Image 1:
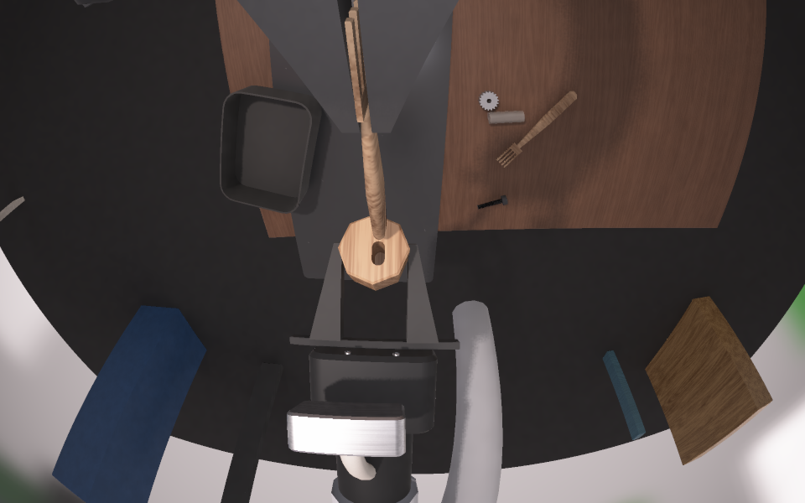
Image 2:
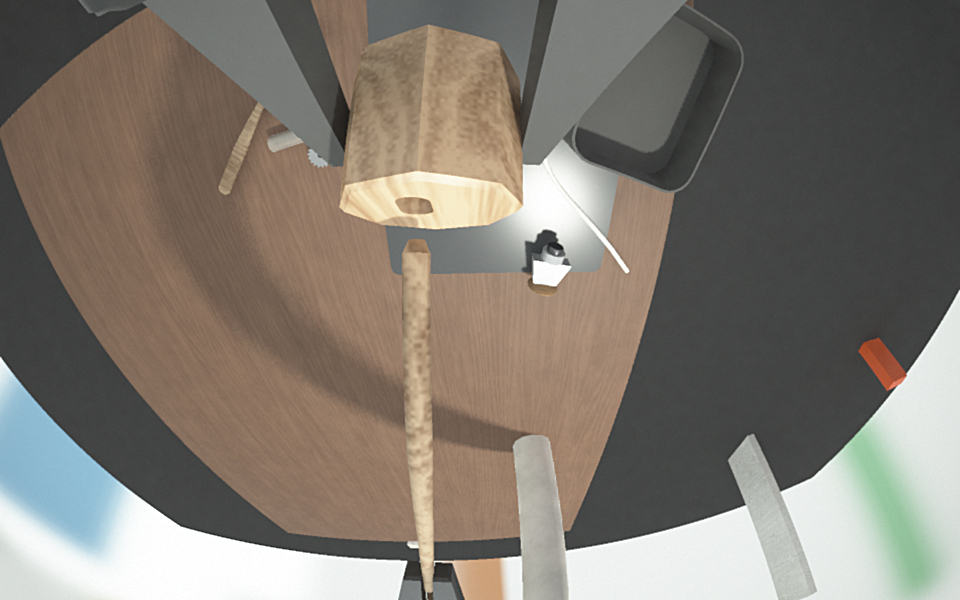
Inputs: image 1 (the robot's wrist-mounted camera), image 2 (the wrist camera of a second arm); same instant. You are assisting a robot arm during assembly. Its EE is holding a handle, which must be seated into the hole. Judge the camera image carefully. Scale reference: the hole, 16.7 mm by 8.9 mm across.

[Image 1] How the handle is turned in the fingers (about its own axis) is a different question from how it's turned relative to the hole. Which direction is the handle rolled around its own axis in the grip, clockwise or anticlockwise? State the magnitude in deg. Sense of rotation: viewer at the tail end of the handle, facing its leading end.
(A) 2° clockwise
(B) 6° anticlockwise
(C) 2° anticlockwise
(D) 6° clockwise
D

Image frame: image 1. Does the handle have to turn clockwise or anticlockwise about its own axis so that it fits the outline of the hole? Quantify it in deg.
Anticlockwise, 6°

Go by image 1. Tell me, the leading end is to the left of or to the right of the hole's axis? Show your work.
Leading end at [380, 230], hole at [378, 253]
Gap along the axis ≈ 6.3 mm
Pushed straight in, it lands at [380, 233]
Its miss has a component of 2.0 px to the right
Scale that way ≈ 1.47 px/mm
Offset = 2.0 / 1.47 = 1.4 mm
Answer: Right

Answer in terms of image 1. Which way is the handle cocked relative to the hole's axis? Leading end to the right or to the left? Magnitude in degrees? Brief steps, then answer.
Leading end at [380, 230]
50 mm back along its center line: [376, 196]
If it were straight, that would be at [376, 203]
The difference has a component of 0.6 px to the left
At about 1.92 px/mm, that's 0.6 / 1.92 = 0.3 mm
Its tail end leans asin(0.3 / 50) = 0° that way
Answer: 0°

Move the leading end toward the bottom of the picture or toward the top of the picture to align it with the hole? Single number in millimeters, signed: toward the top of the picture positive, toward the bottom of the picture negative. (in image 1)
-14.0

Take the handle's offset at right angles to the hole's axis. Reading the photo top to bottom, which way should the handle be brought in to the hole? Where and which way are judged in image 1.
Toward the bottom

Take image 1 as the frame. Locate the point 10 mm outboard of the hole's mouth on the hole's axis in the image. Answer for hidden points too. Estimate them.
[377, 249]

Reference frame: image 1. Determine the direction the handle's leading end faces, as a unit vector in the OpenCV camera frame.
[-0.02, 0.29, 0.96]

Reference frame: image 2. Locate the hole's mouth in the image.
[414, 206]

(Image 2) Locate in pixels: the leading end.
[416, 240]

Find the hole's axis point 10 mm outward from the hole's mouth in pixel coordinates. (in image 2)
[413, 245]

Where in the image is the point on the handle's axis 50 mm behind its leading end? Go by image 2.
[418, 411]

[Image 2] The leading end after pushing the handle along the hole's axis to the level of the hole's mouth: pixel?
[417, 219]

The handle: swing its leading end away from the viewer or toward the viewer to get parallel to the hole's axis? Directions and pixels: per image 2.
Away

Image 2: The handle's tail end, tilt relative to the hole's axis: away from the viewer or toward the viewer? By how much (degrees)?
Away, 4°
